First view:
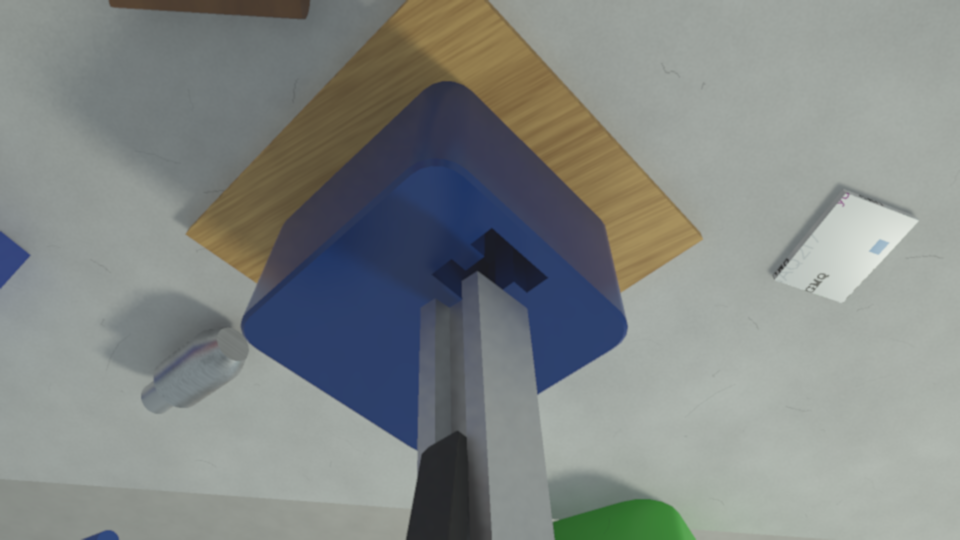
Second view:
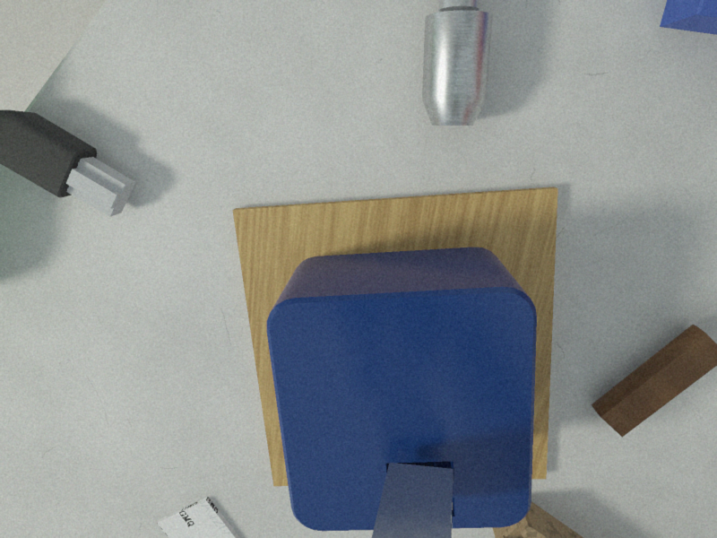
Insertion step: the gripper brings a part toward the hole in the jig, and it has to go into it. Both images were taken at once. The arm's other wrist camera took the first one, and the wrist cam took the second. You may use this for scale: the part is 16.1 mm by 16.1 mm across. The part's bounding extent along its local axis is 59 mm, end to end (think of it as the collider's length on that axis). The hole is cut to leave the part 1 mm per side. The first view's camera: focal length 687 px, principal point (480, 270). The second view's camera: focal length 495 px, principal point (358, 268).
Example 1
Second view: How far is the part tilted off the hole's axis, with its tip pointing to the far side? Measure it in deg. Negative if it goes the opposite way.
+4
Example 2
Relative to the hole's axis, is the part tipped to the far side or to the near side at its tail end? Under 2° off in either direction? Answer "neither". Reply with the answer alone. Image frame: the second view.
near side
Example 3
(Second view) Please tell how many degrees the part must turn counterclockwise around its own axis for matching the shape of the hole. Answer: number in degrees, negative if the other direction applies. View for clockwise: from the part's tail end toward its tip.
+2
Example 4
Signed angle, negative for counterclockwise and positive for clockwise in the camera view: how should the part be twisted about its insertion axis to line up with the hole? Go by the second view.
-2°
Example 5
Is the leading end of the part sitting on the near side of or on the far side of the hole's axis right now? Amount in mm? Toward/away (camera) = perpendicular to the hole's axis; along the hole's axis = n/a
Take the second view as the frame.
4.8 mm to the near side
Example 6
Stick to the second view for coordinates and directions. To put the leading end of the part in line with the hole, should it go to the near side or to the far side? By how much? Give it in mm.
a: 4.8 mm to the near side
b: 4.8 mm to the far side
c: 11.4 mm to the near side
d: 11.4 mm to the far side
b
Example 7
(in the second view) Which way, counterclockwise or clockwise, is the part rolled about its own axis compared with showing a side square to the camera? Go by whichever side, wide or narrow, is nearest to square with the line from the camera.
counterclockwise
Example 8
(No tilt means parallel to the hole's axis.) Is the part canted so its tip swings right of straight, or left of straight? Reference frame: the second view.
Right
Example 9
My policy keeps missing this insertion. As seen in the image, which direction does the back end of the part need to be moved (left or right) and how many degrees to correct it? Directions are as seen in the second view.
Right, 8 degrees
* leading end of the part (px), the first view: (474, 306)
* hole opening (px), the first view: (489, 276)
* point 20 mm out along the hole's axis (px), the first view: (489, 339)
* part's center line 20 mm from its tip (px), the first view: (477, 384)
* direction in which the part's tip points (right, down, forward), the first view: [-0.04, -0.72, 0.69]
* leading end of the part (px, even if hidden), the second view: (421, 491)
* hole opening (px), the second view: (420, 490)
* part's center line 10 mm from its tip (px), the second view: (417, 519)
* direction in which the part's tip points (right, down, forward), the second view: [0.20, -0.24, 0.95]
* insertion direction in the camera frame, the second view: [0.05, -0.29, 0.96]
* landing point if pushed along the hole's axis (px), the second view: (419, 475)
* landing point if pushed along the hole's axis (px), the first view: (474, 288)
